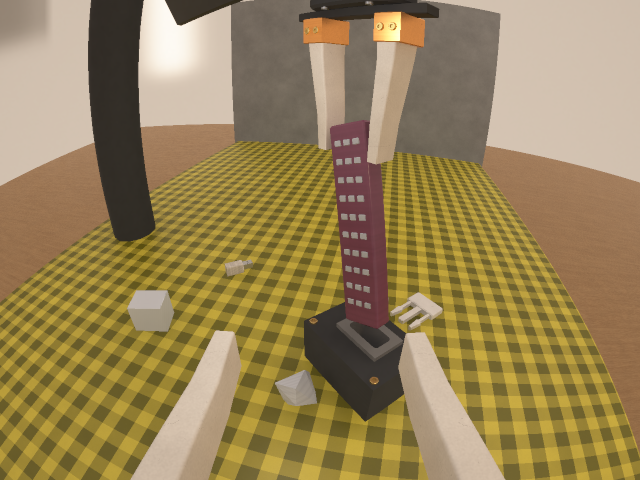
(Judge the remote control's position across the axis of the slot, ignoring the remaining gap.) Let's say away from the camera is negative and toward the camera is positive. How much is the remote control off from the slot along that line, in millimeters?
+3.2 mm
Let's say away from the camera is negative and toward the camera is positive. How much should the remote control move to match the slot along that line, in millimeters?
-3.2 mm
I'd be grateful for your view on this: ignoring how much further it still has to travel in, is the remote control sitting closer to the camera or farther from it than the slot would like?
closer
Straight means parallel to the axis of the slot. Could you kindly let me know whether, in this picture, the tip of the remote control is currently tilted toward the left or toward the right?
The tip is tilted toward the right.
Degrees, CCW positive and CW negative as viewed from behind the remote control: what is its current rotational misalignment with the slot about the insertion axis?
9°
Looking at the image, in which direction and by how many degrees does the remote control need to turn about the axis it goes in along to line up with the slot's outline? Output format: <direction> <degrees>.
clockwise 9
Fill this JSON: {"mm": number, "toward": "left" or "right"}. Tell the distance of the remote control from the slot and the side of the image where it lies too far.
{"mm": 3.0, "toward": "left"}
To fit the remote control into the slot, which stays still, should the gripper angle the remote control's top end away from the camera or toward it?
Angle the top end 16 degrees toward the camera.
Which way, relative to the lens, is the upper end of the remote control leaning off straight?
Away from the lens
